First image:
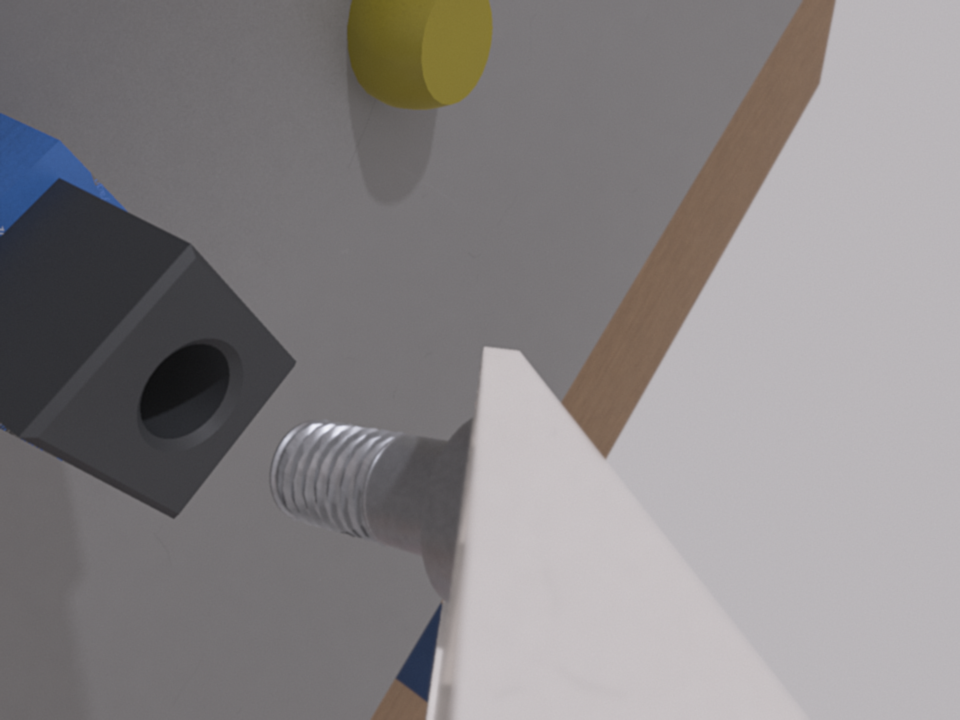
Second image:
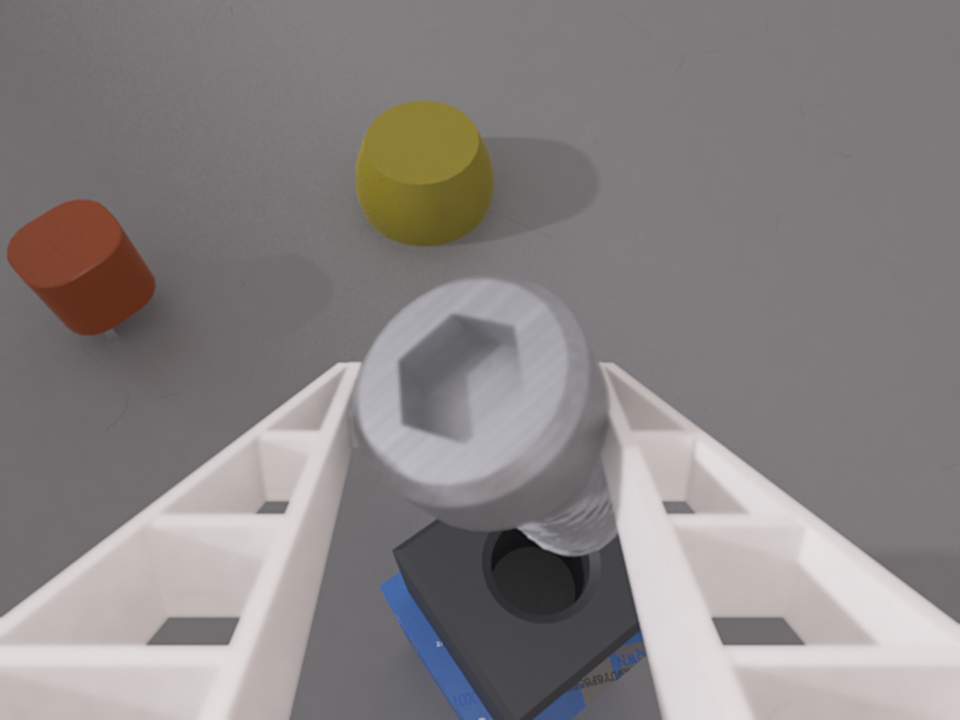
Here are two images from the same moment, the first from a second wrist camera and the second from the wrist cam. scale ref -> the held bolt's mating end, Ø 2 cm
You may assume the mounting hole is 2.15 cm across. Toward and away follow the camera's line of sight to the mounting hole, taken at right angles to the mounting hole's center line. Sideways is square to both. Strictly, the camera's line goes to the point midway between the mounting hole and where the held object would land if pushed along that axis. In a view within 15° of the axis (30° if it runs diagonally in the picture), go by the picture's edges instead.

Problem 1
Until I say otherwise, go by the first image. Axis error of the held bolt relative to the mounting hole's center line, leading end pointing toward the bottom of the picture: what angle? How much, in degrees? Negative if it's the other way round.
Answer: 13
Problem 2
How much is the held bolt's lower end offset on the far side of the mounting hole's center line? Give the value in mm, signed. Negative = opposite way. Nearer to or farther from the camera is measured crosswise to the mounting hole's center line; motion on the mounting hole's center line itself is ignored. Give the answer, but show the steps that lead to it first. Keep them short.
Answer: The first image: leading end at (308, 469), mounting hole at (193, 395)
The second image: leading end at (575, 503), mounting hole at (541, 561)
Let g be the gap along the axis, d the offset away from the first image's camera, and s the offset downward in the first image
s ≈ 0.0 mm
In the first image it looks 25.3 mm out along the axis: 0.74 g + 0.68 d = 25.3
In the second image it looks 11.7 mm out along the axis: 0.25 g + 0.84 d - 0.48 s = 11.7
Solving: g = 29.4 mm, d = 5.2 mm
Final answer: 5.2
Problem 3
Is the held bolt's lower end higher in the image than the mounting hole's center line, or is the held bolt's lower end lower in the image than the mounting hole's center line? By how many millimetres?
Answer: 0.0 mm
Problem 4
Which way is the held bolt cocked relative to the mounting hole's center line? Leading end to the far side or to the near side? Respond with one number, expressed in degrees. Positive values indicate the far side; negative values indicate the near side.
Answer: 17
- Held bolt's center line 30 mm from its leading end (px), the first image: (426, 495)
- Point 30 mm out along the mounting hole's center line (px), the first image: (297, 462)
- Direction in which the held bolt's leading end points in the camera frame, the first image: [-0.80, -0.06, 0.60]
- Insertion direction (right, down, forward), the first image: [-0.81, -0.39, 0.44]
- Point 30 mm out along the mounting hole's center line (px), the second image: (554, 521)
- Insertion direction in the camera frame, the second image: [0.00, 0.48, 0.88]
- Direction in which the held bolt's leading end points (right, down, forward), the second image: [0.36, 0.44, 0.82]
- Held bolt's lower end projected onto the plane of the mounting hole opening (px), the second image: (559, 545)
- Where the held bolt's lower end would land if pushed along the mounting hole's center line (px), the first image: (208, 405)
